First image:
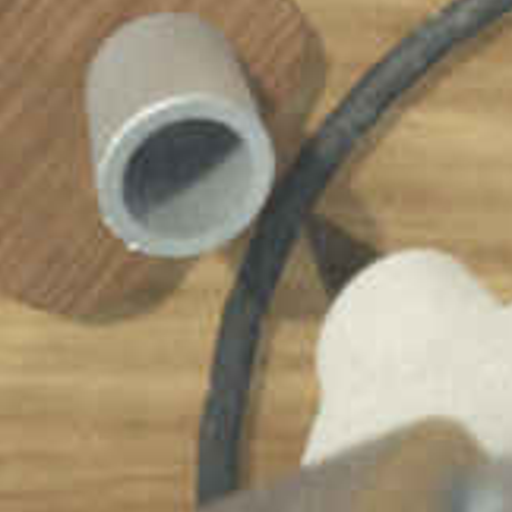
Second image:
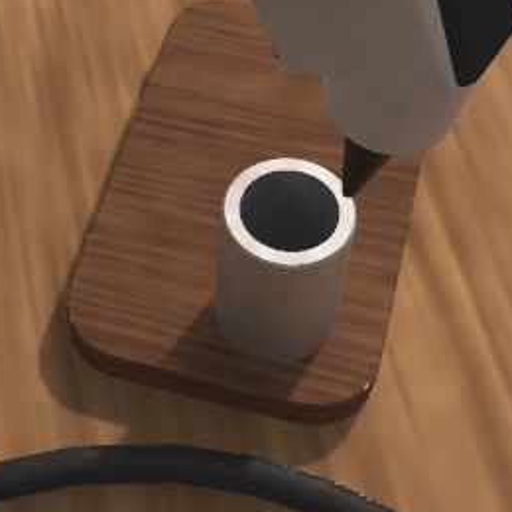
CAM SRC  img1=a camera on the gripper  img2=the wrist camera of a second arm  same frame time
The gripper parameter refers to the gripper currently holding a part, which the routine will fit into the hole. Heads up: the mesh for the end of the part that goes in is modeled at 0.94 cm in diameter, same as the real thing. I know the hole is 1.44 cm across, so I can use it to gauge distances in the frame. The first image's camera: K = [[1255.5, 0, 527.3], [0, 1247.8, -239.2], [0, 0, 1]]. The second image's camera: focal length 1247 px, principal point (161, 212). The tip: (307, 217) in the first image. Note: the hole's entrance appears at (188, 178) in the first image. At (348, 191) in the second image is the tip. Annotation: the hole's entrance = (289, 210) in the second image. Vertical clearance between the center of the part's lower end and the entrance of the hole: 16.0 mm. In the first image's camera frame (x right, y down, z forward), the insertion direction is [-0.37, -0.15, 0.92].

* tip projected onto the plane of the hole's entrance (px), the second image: (334, 259)
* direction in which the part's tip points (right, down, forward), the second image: [-0.07, 0.46, 0.89]
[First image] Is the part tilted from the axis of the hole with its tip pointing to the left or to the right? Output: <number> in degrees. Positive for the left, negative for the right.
9
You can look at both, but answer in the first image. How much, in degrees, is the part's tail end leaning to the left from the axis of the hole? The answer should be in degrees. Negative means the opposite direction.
-9
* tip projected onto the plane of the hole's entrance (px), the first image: (278, 149)
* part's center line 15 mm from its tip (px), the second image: (374, 131)
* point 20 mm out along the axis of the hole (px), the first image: (212, 272)
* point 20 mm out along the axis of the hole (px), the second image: (302, 120)
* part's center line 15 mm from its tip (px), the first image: (365, 289)
